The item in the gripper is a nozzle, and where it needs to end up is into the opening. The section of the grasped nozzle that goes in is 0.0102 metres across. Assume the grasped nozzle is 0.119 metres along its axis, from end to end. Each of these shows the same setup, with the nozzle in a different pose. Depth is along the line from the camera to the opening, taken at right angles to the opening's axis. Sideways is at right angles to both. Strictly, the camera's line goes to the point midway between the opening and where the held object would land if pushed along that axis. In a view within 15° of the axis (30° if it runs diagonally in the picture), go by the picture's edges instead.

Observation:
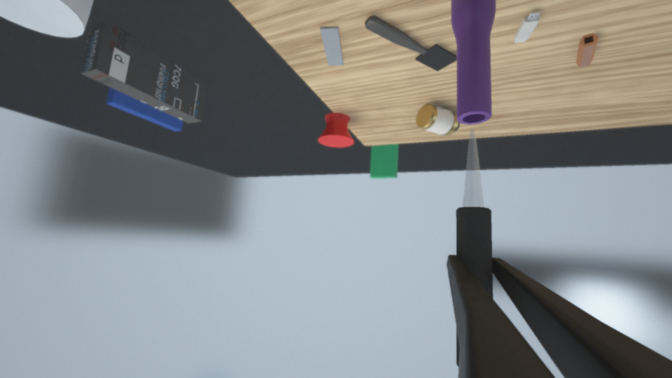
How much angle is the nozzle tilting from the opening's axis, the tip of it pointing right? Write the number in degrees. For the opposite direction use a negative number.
0

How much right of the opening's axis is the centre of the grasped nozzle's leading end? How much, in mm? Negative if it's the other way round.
-1

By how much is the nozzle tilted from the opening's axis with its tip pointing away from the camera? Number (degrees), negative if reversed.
0

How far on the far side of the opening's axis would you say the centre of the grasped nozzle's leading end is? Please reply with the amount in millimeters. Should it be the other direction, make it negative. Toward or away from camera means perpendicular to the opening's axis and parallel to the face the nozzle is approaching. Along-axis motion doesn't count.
2

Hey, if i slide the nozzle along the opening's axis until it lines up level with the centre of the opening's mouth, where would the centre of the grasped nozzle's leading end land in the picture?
(472, 120)

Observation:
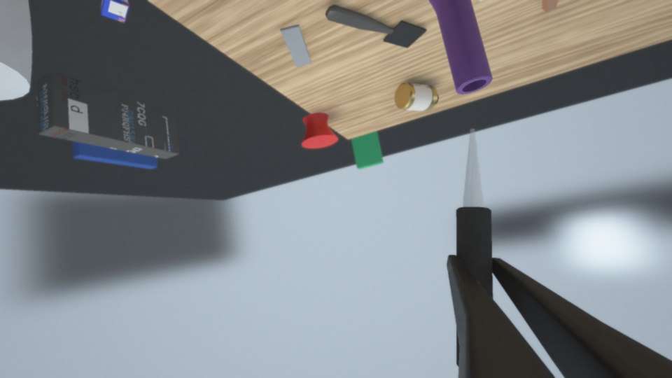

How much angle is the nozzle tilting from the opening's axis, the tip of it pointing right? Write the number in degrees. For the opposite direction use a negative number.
12

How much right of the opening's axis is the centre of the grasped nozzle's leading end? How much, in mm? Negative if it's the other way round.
-6

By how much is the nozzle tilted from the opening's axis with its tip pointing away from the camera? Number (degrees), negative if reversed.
8

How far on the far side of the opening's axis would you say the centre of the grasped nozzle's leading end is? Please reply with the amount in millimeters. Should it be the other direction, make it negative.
13

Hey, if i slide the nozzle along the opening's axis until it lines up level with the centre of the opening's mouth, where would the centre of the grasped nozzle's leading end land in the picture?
(464, 98)

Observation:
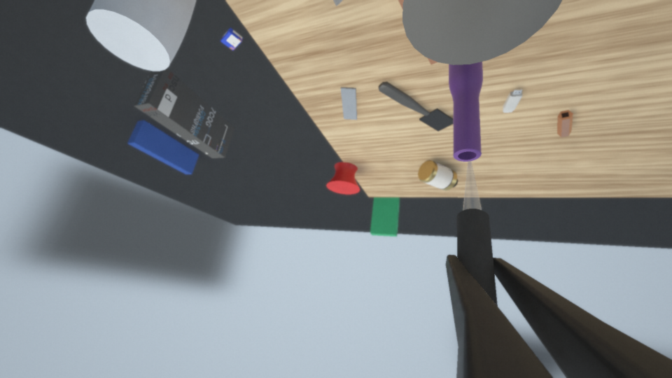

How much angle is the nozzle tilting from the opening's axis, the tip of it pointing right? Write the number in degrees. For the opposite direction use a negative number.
-1

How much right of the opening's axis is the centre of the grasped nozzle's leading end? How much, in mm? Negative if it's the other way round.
1

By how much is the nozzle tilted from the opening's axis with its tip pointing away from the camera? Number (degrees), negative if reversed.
17

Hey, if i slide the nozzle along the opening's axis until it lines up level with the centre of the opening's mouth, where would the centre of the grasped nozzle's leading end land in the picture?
(469, 155)

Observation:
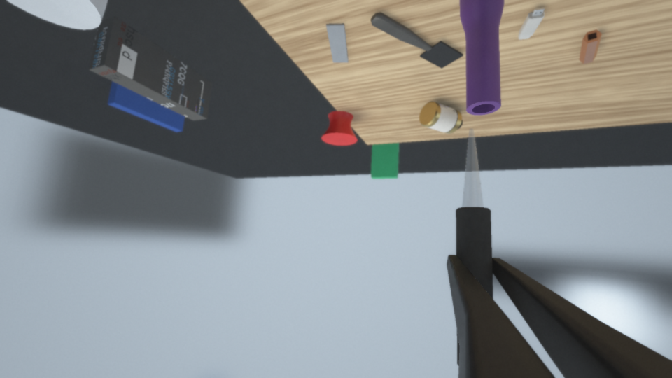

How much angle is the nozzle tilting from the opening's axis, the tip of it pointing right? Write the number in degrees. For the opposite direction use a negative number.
0

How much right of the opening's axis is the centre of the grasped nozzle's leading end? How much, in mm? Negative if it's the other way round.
-6

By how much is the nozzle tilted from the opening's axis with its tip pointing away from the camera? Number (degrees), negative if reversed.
-1

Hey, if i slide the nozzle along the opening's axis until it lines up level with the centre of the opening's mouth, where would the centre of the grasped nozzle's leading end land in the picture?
(471, 108)
